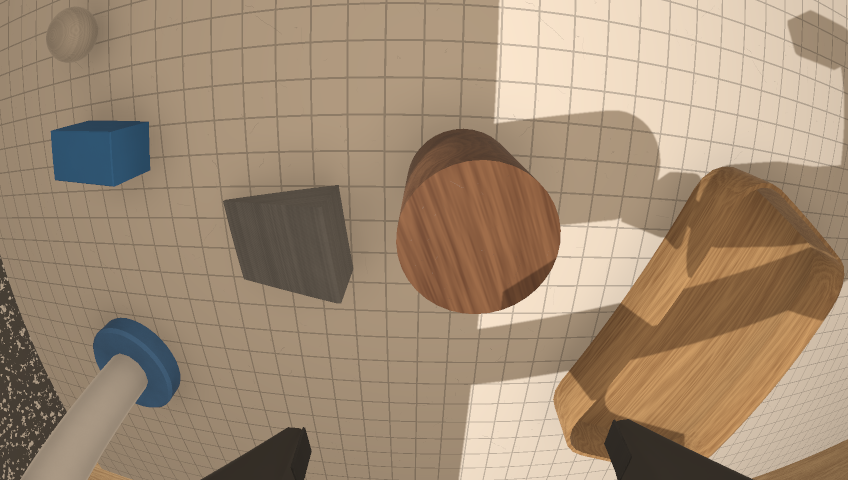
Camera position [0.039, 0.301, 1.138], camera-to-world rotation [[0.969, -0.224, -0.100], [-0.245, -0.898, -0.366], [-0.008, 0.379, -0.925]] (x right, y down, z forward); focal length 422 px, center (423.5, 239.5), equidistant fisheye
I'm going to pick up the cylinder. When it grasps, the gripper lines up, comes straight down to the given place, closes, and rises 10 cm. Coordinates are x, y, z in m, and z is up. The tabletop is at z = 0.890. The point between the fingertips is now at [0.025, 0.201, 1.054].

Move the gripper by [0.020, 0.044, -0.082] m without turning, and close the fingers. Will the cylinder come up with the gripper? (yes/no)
yes

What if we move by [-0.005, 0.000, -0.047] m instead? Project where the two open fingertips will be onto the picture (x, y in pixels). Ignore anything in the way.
[324, 352] and [560, 350]
